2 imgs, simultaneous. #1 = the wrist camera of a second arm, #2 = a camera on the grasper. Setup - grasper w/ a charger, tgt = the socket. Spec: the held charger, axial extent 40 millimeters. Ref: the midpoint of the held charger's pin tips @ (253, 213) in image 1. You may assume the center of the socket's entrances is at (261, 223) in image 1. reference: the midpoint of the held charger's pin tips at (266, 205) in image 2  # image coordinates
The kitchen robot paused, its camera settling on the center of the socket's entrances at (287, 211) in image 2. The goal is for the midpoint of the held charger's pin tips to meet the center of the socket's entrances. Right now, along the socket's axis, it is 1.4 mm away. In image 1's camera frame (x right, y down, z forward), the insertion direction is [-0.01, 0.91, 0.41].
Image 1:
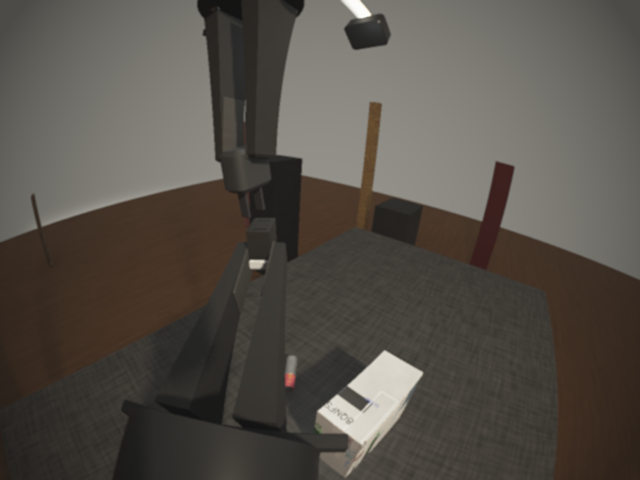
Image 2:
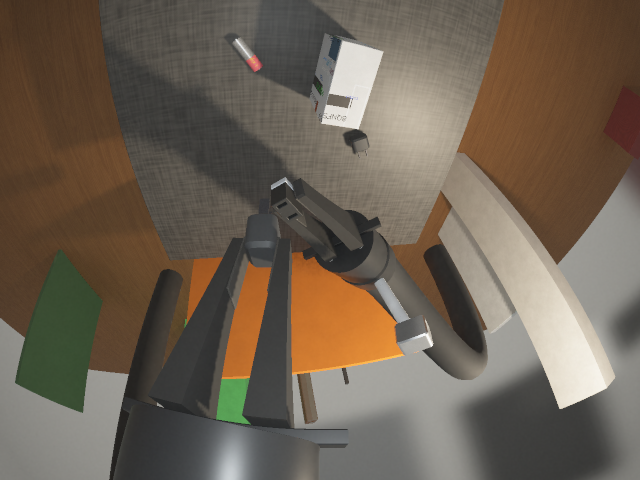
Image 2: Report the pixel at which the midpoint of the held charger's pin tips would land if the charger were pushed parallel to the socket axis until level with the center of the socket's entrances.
(266, 204)
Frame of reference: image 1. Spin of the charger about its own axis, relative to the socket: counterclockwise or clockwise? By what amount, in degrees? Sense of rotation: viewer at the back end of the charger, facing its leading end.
30° clockwise
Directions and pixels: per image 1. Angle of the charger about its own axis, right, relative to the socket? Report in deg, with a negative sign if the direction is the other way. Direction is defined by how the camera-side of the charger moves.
-30
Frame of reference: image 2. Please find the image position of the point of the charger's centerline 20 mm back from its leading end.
(264, 229)
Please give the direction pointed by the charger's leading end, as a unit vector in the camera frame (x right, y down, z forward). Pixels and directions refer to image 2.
[-0.06, -0.81, 0.58]
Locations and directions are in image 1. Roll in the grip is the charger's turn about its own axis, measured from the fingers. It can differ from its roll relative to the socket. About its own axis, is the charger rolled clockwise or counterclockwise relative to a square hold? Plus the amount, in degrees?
1° clockwise
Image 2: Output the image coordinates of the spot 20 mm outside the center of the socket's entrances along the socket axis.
(288, 232)
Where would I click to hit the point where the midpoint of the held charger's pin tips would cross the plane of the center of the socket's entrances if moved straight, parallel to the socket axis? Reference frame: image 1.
(253, 215)
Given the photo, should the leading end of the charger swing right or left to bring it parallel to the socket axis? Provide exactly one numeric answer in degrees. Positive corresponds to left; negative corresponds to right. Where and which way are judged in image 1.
6
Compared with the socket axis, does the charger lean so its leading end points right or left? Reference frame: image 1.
right
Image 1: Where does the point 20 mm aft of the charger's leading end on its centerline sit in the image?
(248, 181)
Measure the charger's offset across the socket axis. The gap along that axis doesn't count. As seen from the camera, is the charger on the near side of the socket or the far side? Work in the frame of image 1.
far
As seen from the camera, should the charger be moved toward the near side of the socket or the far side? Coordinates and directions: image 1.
near
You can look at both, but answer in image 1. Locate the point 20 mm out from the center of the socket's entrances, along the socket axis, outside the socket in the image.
(259, 189)
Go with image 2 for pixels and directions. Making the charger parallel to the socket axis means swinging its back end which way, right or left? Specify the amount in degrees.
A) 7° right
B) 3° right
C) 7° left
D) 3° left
B
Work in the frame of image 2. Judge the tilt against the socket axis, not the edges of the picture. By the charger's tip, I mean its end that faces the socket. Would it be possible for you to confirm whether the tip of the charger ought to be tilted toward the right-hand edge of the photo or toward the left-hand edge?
It ought to be tilted toward the left-hand edge.
